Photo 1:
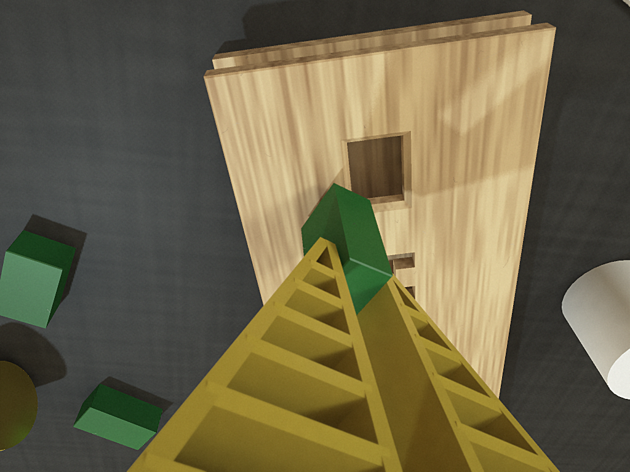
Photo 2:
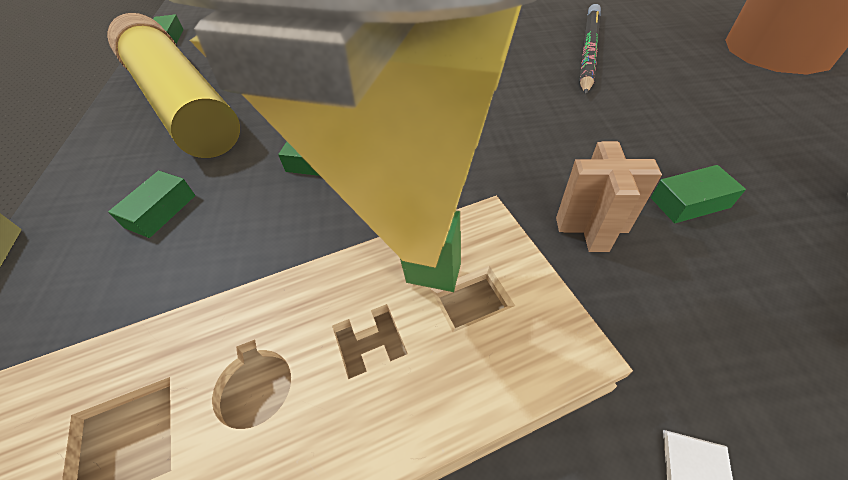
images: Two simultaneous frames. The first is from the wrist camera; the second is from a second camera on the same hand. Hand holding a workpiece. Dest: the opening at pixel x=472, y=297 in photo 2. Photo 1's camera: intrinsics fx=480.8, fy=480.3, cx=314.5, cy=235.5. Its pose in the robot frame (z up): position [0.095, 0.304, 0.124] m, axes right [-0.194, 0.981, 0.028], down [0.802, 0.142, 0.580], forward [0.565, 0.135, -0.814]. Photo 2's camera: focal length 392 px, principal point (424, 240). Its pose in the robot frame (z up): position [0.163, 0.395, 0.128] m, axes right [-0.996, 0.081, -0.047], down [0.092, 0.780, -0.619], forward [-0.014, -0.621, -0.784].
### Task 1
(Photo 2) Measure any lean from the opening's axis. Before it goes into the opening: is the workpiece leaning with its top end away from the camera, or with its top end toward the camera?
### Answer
toward
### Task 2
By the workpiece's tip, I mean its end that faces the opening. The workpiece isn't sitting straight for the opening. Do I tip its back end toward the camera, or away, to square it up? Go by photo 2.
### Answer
Away
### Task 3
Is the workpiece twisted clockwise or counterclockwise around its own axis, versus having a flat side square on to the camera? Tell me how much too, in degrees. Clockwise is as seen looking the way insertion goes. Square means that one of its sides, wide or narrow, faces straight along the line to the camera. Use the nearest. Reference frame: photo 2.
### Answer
Clockwise, 20°
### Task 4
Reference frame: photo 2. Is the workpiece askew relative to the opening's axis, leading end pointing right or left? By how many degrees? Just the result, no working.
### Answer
Right, 2°
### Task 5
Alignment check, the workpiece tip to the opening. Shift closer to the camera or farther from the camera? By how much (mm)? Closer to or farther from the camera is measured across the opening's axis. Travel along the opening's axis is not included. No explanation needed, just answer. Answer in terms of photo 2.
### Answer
Closer, 7 mm
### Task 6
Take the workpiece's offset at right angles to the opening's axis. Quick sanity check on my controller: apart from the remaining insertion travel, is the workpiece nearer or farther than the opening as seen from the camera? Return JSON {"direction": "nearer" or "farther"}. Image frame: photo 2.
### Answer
{"direction": "farther"}
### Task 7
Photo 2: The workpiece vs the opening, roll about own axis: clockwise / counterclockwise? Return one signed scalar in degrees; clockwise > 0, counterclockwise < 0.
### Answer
38
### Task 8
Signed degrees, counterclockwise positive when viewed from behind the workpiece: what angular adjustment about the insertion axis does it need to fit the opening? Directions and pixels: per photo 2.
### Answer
+38
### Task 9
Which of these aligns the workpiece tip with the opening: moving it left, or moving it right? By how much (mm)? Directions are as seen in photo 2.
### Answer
Right, 12 mm
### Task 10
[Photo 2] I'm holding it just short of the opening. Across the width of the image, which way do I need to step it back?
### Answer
To the right.
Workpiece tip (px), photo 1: (334, 213)
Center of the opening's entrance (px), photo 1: (377, 175)
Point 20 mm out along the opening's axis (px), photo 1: (390, 220)
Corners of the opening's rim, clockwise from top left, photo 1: (347, 145), (404, 137), (405, 203), (353, 210)
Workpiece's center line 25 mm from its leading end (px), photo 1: (348, 282)
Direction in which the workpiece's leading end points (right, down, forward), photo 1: [-0.08, -0.62, 0.78]
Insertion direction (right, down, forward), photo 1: [-0.03, -0.58, 0.81]
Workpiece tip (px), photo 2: (433, 273)
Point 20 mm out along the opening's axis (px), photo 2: (475, 260)
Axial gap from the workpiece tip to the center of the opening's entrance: 3 mm
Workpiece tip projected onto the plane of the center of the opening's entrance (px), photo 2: (434, 277)
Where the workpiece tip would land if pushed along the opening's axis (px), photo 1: (334, 208)
